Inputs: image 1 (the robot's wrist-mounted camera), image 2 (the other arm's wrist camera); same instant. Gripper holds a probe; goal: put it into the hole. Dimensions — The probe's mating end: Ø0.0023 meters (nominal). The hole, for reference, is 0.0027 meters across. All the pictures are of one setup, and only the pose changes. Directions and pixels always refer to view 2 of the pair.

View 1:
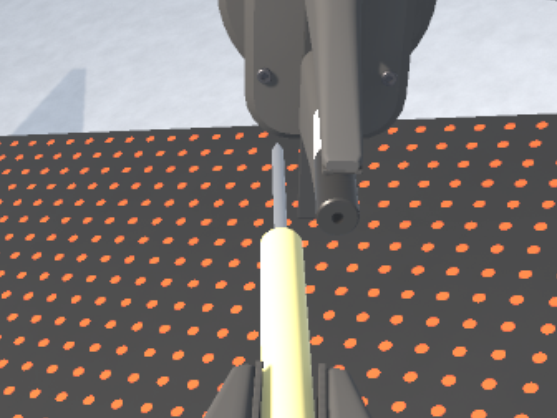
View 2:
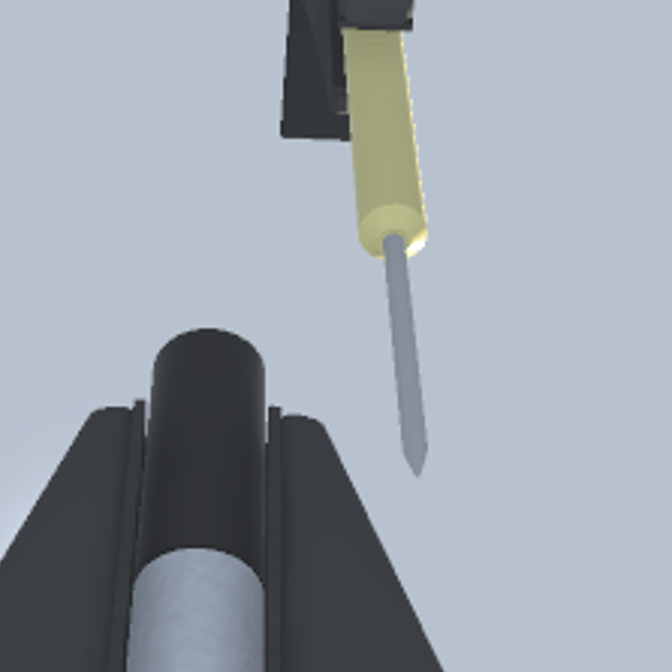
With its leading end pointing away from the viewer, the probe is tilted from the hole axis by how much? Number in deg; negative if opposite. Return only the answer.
+2.1
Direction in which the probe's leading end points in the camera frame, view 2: [-0.03, 0.62, -0.78]

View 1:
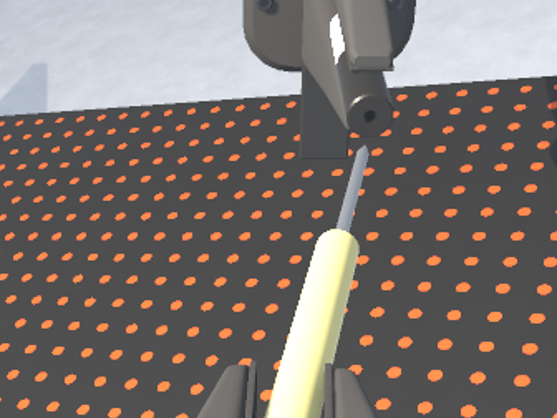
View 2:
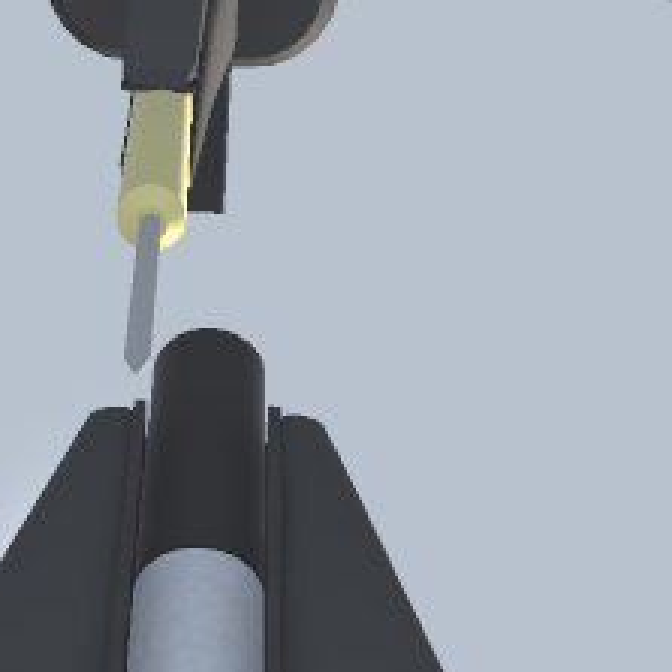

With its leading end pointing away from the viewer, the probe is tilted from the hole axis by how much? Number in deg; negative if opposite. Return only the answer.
-12.4
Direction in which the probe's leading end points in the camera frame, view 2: [-0.01, 0.41, -0.91]

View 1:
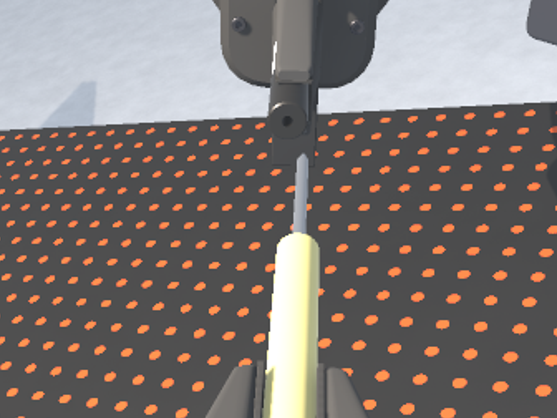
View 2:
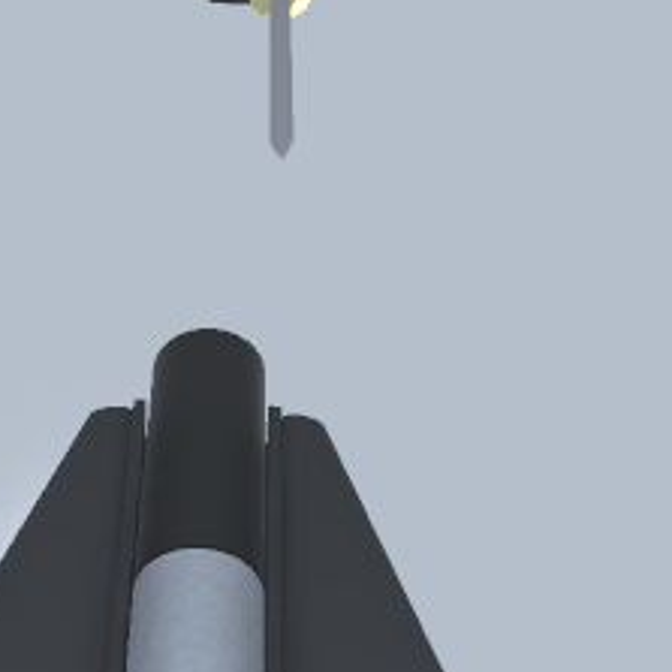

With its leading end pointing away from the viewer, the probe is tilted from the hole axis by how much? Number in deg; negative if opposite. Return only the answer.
-0.7
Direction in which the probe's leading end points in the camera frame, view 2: [-0.03, 0.58, -0.81]

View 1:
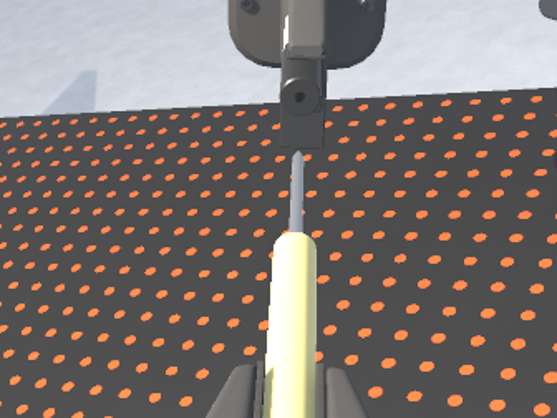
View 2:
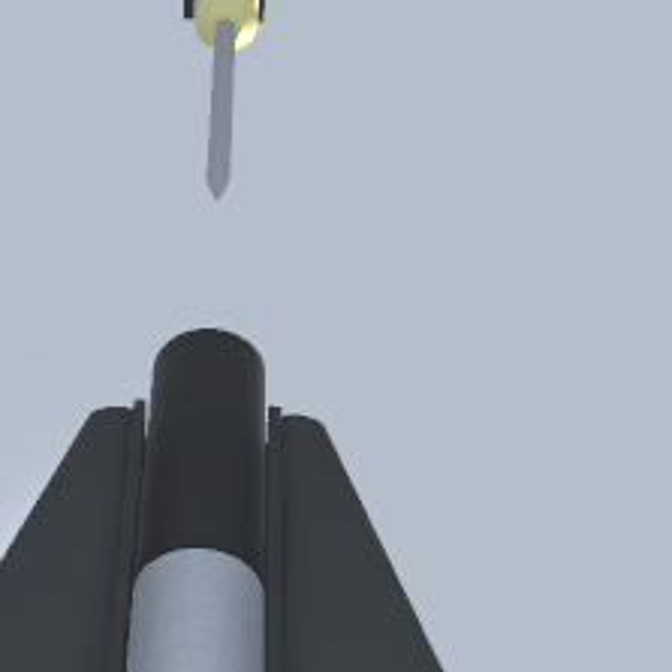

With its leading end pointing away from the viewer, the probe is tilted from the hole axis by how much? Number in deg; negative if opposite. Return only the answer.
0.0
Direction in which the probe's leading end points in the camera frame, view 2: [-0.04, 0.59, -0.80]
